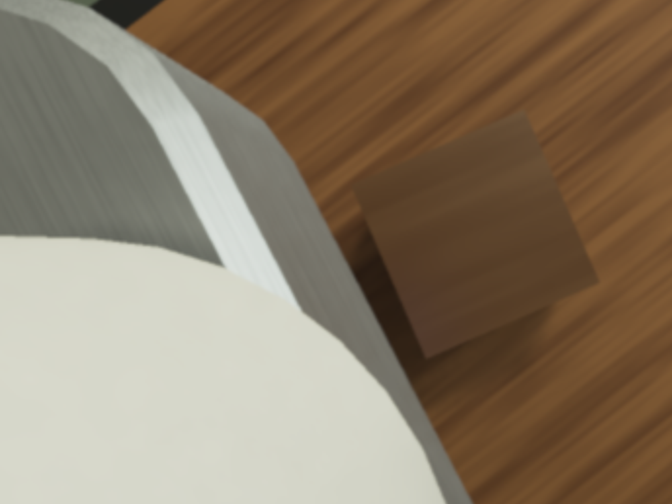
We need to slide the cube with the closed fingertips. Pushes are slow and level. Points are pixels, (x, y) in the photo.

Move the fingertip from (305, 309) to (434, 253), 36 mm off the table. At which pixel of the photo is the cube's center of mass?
(475, 236)

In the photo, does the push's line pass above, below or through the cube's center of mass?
Through it

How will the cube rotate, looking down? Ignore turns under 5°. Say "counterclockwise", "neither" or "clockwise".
neither
